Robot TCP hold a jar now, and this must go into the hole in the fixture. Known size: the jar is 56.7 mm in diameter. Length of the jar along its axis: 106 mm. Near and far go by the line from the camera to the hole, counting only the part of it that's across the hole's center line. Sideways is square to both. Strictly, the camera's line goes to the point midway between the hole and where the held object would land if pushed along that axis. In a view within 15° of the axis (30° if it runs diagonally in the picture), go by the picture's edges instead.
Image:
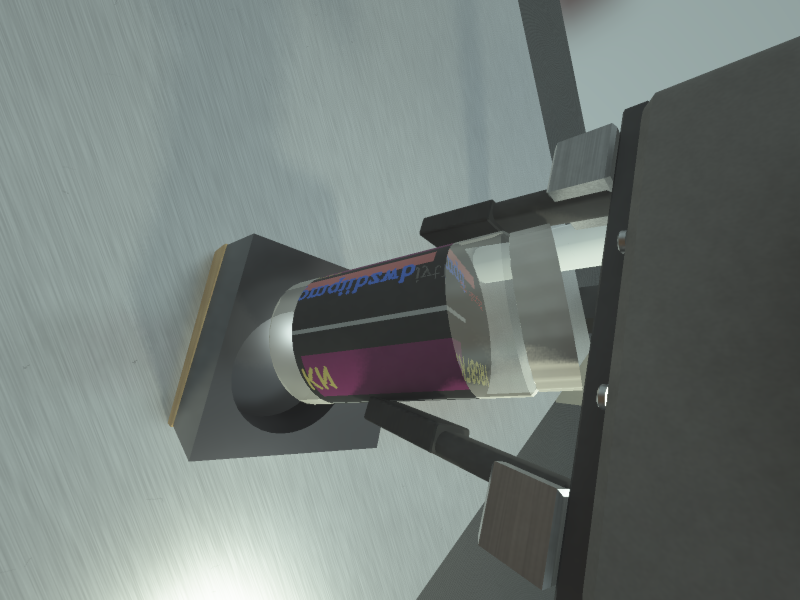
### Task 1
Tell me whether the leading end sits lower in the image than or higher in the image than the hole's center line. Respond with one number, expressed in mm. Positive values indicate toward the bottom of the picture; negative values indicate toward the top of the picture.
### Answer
-16
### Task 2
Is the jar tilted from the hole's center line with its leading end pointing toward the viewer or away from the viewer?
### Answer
Toward
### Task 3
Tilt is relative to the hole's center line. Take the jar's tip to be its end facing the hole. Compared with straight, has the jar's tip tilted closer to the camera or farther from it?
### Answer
Closer to the camera.
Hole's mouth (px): [297, 371]
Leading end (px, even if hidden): [315, 341]
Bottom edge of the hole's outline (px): [272, 432]
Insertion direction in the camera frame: [-0.67, -0.01, 0.74]
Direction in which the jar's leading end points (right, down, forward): [-0.88, 0.17, 0.43]
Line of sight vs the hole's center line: 27°
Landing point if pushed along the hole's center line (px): [300, 337]
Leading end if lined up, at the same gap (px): [311, 377]
